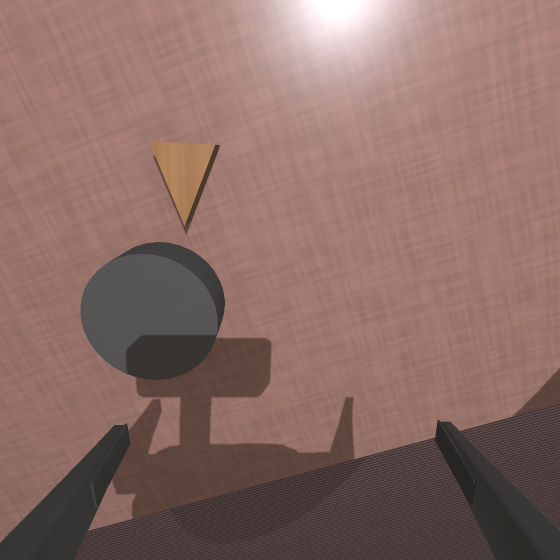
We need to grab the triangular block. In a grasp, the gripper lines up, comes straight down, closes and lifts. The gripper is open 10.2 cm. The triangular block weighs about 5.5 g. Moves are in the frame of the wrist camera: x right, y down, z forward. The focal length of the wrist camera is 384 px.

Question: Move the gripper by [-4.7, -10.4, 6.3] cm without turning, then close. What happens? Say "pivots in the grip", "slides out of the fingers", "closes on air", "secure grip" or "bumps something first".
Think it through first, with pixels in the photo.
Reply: Open fingertips: [84, 172] and [289, 170]
Their height above the table: 0.5 cm
Way in: clear.
The fingers overlap it by 1.1 cm from their tips.
Width at the pads: 2.2 cm
Once gripped, the pads press on it about 20° from head-on.
Weight: about 5.5 g
Center of mass: [186, 171], 0.0 cm horizontally from the middle of where it's gripped
The pads can hold that.
Answer: secure grip

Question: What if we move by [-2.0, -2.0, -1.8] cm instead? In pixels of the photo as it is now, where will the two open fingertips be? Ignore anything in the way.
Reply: [35, 389] and [393, 385]

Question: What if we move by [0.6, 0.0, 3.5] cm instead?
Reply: [175, 400] and [416, 397]
